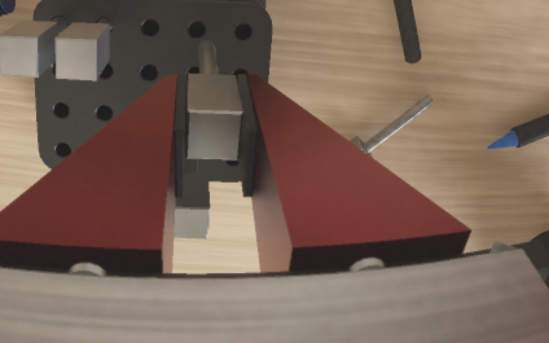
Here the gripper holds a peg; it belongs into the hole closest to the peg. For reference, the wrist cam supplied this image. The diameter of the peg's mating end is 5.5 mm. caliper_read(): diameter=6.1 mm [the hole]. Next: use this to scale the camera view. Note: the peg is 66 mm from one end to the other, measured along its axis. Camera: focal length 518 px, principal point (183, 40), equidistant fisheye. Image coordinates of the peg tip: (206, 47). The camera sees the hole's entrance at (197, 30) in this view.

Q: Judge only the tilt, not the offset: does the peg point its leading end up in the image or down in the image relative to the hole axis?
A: Up

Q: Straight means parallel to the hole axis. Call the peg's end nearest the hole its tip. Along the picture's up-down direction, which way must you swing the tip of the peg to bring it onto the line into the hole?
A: Downward

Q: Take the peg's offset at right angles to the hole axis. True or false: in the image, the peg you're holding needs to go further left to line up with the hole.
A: True

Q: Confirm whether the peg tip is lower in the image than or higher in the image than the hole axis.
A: Lower

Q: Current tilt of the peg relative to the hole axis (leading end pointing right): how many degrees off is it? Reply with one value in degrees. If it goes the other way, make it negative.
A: 0

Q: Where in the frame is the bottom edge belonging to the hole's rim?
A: (196, 38)

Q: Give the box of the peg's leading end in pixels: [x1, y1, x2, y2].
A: [198, 39, 214, 55]

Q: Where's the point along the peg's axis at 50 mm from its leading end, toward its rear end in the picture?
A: (211, 107)

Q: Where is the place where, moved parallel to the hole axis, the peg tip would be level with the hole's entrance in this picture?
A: (205, 37)

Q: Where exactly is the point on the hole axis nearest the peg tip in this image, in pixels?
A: (197, 39)
